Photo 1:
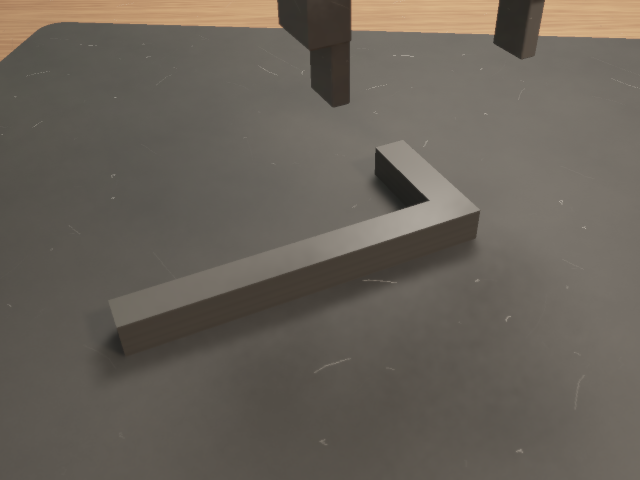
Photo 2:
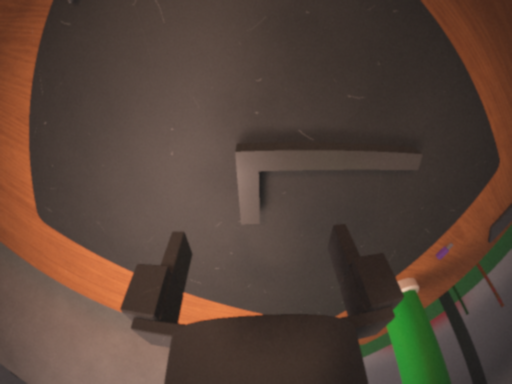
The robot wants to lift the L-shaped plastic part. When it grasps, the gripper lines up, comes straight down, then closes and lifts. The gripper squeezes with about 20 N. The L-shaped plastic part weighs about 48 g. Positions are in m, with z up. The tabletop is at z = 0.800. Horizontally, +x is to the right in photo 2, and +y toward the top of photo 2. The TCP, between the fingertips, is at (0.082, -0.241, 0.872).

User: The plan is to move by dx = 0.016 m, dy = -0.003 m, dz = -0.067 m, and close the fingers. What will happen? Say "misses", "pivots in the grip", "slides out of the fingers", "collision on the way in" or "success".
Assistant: success

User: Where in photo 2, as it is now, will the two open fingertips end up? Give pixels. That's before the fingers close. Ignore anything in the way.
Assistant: (227, 184) and (324, 179)

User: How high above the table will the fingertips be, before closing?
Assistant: 0.005 m

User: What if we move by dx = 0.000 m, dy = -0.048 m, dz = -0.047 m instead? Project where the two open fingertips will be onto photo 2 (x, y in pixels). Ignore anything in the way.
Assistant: (211, 241) and (303, 237)

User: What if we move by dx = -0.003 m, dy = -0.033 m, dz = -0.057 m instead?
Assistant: (207, 220) and (300, 216)

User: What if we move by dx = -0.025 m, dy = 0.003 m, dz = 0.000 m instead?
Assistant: (148, 237) and (286, 235)

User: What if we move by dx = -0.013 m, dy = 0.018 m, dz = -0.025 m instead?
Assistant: (172, 193) and (303, 187)
